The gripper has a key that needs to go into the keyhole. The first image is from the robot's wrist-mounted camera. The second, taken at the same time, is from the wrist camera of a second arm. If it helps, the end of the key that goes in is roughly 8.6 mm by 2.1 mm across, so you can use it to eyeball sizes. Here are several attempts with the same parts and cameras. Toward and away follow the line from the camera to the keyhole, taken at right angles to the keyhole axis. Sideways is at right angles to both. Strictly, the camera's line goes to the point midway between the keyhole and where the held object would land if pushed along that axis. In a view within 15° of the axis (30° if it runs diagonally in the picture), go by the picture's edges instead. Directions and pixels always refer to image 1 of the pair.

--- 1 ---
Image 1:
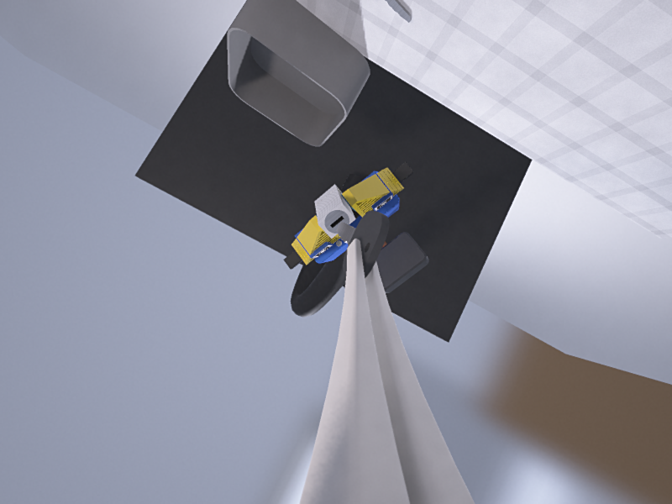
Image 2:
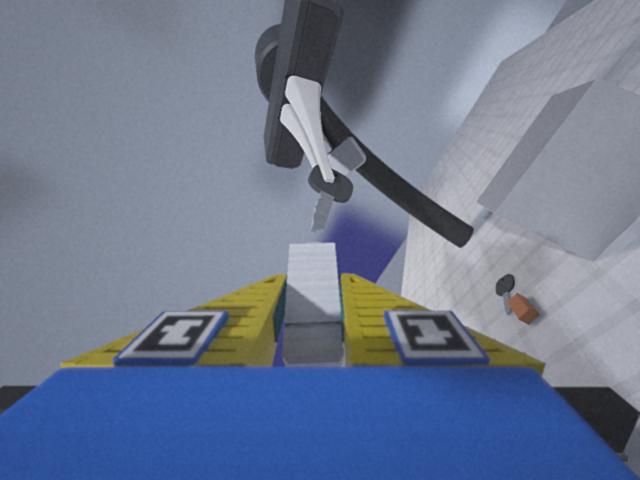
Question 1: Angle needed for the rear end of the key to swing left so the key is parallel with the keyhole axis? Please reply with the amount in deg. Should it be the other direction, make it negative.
9.8

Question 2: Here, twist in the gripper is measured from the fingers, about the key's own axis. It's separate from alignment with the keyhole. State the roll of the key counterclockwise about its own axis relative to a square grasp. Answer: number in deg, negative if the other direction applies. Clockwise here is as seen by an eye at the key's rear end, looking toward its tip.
6.1

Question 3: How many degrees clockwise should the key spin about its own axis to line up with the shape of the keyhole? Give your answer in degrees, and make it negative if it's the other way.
23.9
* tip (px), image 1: [338, 229]

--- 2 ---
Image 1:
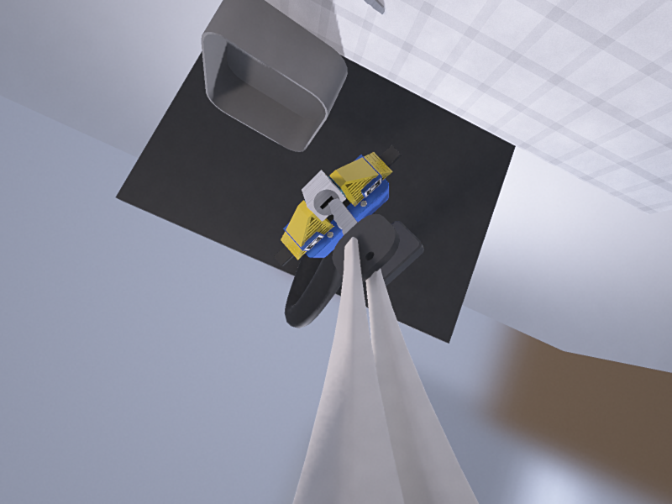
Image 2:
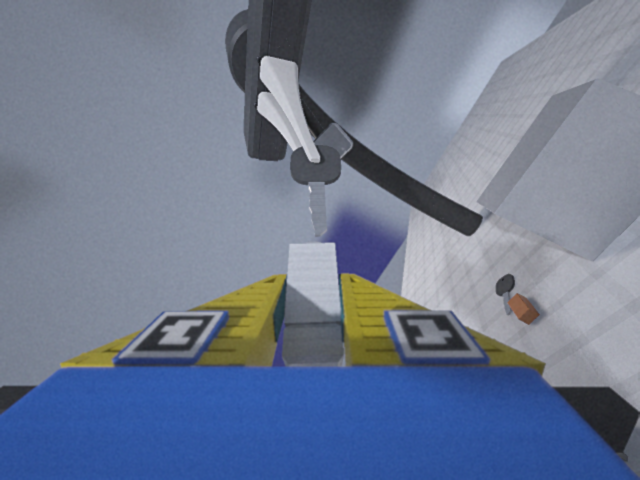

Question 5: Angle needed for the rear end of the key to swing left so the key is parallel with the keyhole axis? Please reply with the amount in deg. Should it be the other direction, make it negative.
2.6

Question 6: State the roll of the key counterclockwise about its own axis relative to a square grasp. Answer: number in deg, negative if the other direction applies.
-14.9

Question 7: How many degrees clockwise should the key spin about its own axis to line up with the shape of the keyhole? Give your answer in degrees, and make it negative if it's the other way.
0.2
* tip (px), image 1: [331, 203]

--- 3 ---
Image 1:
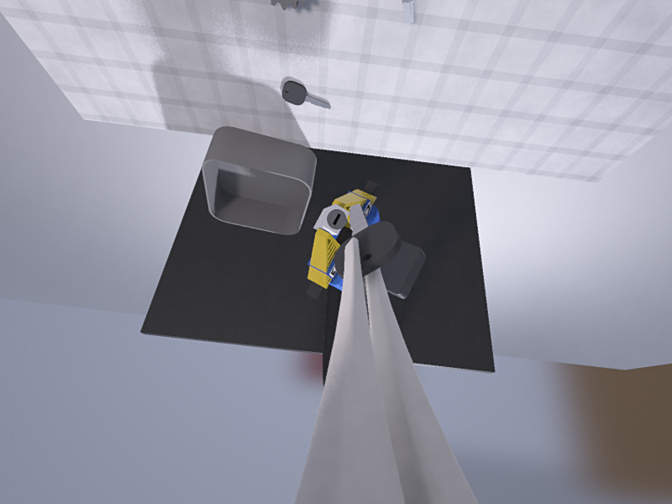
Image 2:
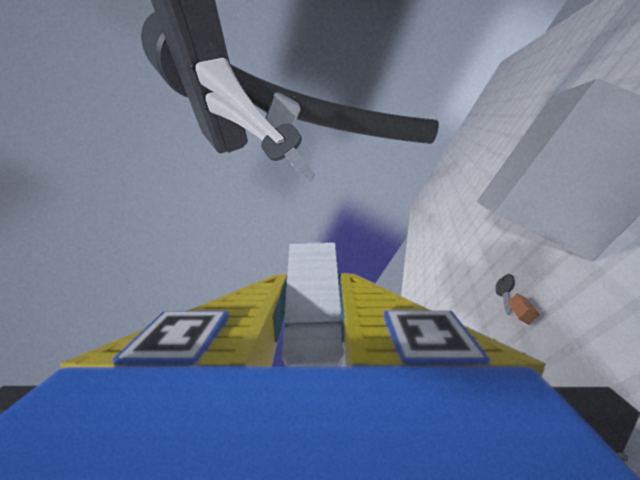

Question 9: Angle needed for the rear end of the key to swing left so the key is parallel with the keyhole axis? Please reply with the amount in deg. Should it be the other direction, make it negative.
-8.5

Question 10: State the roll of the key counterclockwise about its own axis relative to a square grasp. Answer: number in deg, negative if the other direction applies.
-24.1

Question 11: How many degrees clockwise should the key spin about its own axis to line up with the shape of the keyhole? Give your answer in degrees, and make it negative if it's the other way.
-24.1
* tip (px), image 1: [353, 207]

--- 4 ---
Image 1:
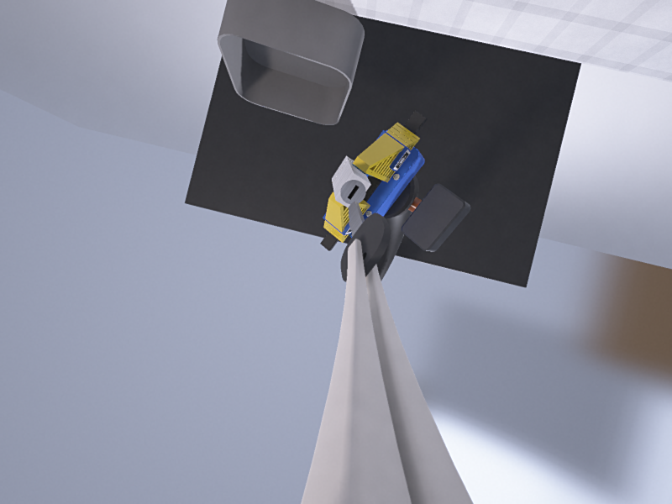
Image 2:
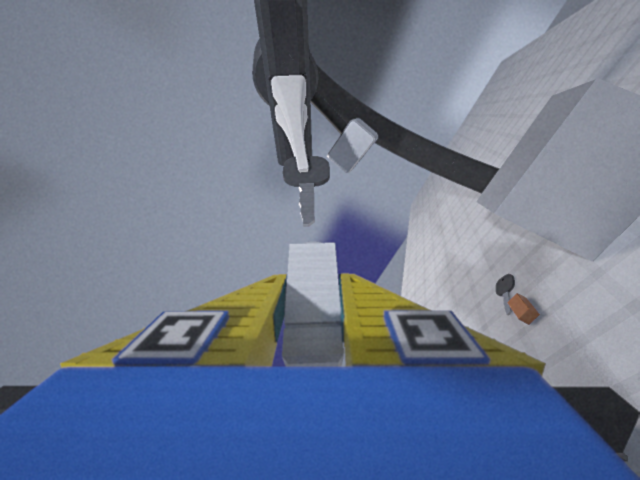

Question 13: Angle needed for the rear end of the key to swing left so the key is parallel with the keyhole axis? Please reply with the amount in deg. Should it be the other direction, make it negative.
0.0

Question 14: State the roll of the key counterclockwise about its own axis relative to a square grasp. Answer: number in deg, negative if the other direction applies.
0.0

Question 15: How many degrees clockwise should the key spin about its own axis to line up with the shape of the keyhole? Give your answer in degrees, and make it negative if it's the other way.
0.0
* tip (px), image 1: [351, 206]

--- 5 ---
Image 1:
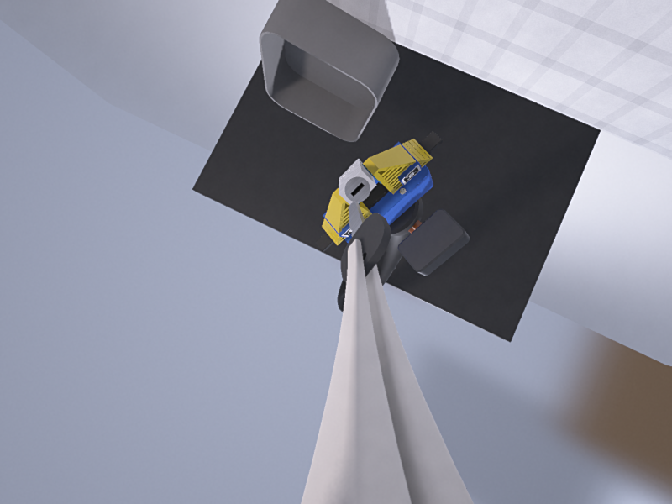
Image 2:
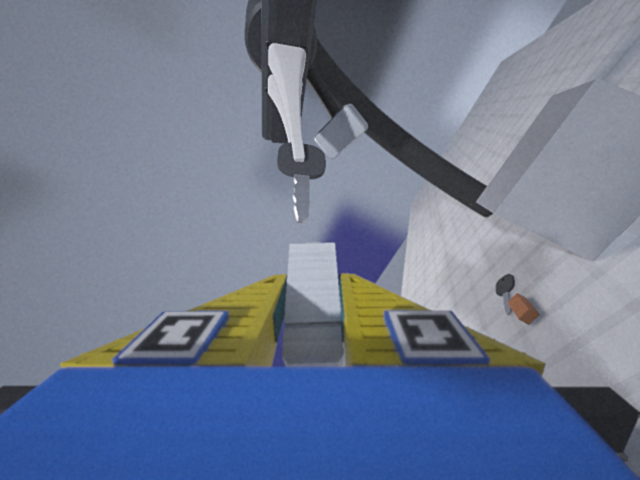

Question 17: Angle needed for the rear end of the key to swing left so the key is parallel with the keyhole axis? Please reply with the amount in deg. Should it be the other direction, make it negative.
4.8

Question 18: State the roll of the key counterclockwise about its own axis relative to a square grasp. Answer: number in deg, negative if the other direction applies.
0.0

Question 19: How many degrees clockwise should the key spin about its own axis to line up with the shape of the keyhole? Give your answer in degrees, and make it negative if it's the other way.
10.9
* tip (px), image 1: [351, 206]
